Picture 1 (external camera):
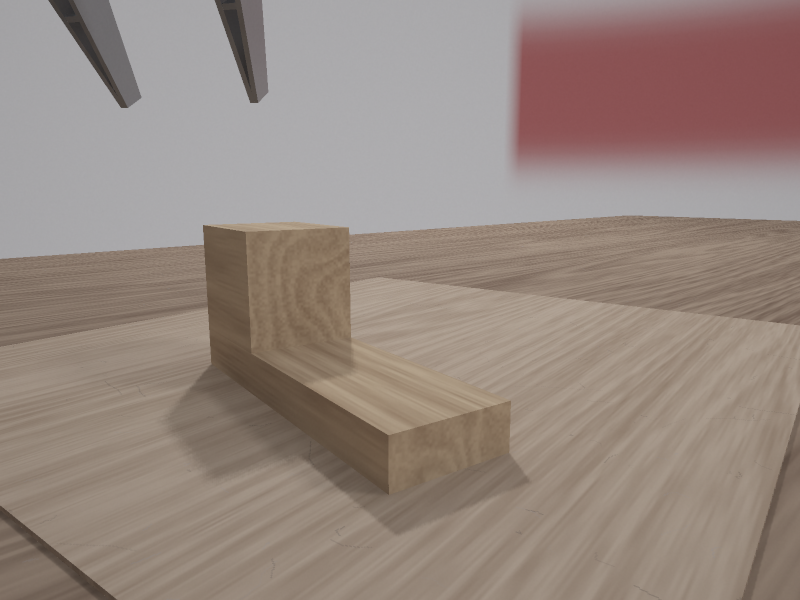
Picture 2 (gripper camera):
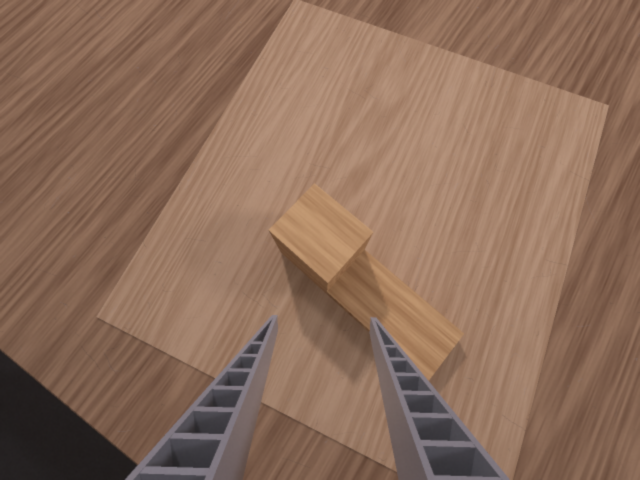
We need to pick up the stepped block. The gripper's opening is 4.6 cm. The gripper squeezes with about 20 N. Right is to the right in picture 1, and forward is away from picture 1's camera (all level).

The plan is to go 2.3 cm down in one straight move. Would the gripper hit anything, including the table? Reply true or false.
false
